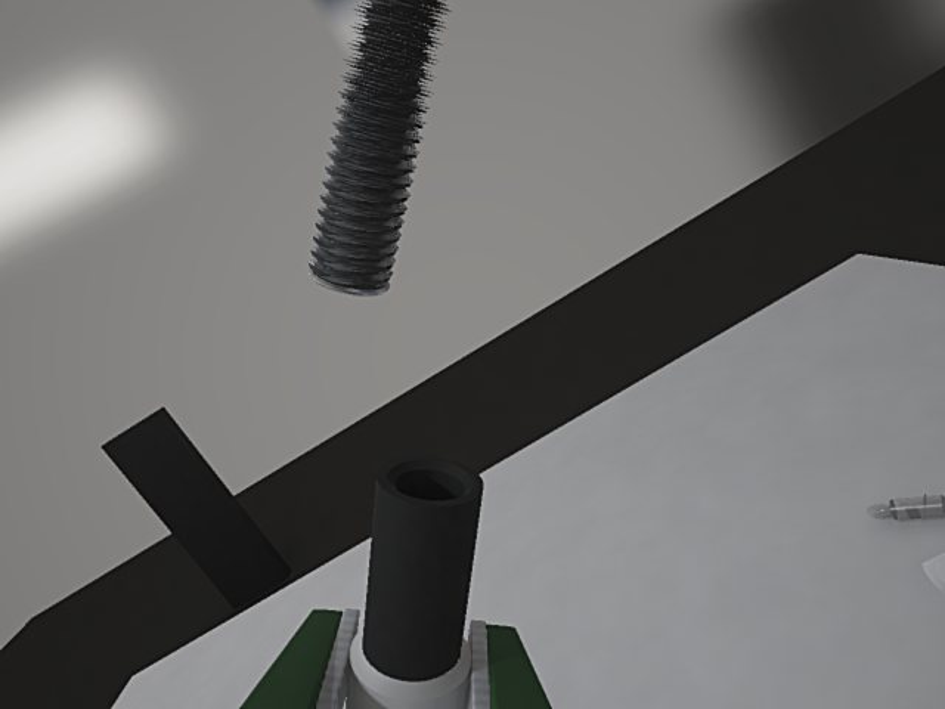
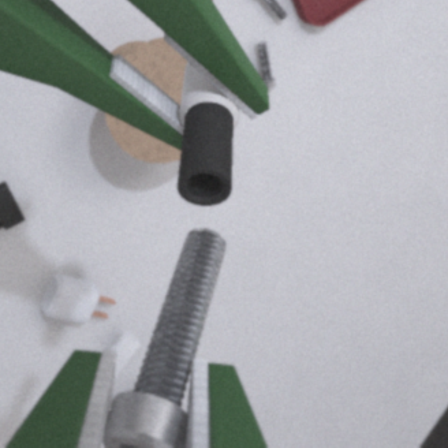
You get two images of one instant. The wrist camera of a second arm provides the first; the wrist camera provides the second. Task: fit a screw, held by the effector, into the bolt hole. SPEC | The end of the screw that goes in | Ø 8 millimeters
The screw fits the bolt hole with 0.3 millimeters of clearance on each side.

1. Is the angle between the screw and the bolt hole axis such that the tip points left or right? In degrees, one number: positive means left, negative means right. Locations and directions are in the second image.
-11.5
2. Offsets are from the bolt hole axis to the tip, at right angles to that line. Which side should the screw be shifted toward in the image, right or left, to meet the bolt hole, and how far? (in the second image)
Left, 1.2 mm
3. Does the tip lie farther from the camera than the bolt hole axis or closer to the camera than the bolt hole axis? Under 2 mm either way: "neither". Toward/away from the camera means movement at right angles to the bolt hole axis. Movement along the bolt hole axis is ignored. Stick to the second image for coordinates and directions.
Closer
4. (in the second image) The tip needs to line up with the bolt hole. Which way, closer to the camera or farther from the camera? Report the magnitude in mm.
13.4 mm farther
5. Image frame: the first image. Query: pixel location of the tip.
(348, 281)
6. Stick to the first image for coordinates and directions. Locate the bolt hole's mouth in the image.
(430, 479)
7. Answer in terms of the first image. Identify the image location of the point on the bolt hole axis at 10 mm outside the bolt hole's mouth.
(439, 401)
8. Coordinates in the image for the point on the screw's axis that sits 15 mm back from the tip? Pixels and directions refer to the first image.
(380, 120)
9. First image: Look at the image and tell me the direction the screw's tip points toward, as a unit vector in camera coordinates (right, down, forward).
[-0.26, 0.88, 0.39]
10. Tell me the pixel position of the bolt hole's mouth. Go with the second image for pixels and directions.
(204, 188)
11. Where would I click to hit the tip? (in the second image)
(206, 240)
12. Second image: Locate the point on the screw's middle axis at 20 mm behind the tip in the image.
(176, 336)
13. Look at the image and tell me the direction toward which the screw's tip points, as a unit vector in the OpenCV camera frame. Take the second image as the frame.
[0.24, -0.64, 0.73]
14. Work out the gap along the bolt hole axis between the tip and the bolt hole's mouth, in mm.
24.4
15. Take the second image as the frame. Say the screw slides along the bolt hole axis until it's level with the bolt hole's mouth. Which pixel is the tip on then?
(212, 148)
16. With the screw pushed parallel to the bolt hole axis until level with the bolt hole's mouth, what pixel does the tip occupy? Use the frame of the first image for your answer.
(333, 509)
